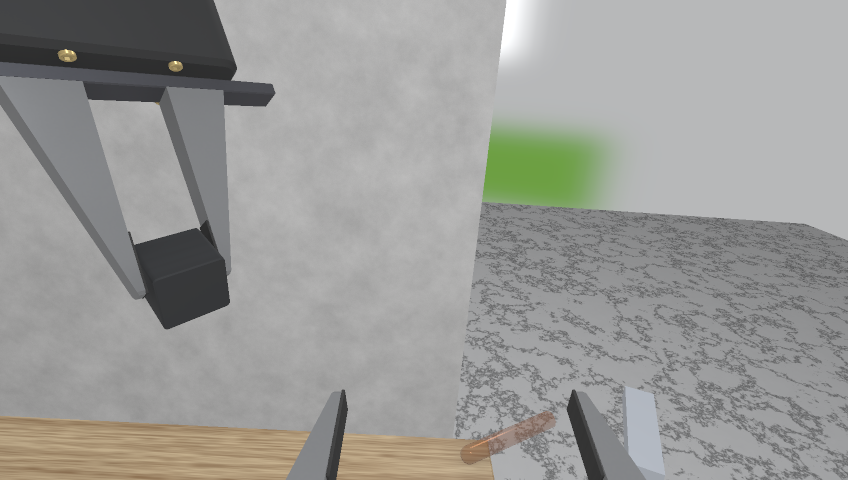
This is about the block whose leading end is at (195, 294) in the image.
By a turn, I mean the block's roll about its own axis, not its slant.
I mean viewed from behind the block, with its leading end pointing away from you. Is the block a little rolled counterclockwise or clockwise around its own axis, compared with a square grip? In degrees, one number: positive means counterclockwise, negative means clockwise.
-8
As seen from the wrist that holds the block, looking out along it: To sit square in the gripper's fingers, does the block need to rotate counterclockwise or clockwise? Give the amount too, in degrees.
8° counterclockwise
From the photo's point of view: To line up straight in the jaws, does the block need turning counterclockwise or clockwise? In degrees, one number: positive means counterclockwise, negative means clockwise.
-8
